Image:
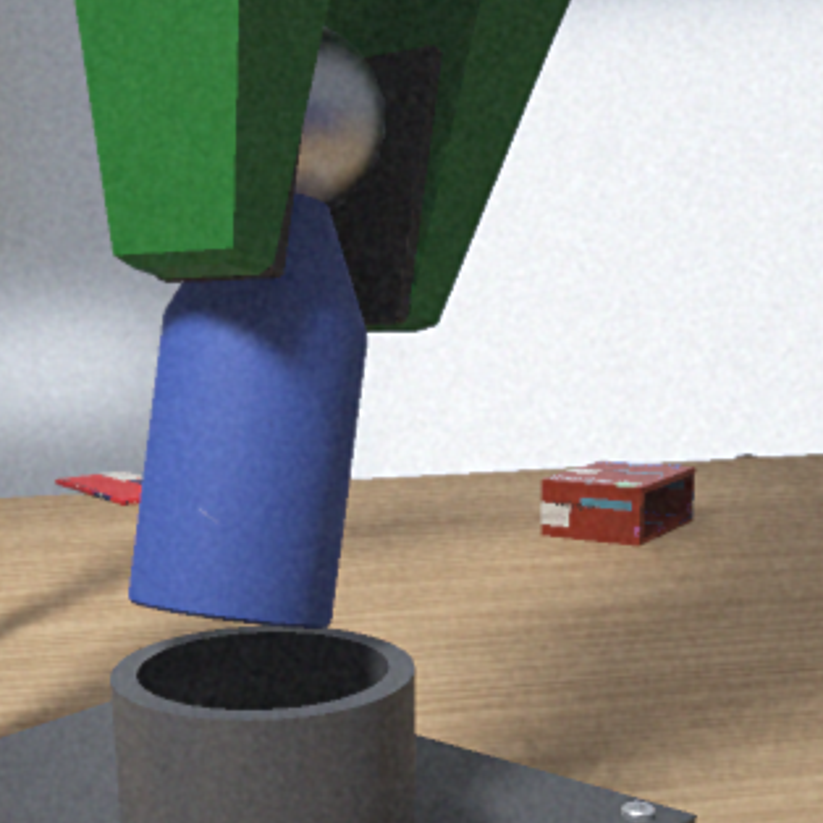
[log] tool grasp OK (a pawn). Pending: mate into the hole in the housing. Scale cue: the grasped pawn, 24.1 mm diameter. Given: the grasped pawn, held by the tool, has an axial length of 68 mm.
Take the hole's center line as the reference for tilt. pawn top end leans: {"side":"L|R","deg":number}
{"side":"R","deg":9.6}

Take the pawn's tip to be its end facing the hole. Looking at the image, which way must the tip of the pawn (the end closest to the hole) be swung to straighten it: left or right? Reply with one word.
right

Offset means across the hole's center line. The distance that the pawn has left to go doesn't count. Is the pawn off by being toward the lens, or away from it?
Away from the lens, 3.9 mm.

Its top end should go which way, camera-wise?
Toward the camera.

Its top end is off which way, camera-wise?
Away from the camera.
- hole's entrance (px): [262, 667]
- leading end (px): [229, 614]
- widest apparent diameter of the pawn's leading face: 196 px
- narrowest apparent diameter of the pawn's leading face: 13 px
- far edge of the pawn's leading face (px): [227, 607]
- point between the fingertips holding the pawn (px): [283, 302]
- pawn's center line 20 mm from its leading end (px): [251, 445]
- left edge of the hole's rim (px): [136, 672]
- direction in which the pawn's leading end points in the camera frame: [-0.13, 0.99, 0.04]
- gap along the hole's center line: 5.5 mm
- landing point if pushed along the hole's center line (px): [231, 658]
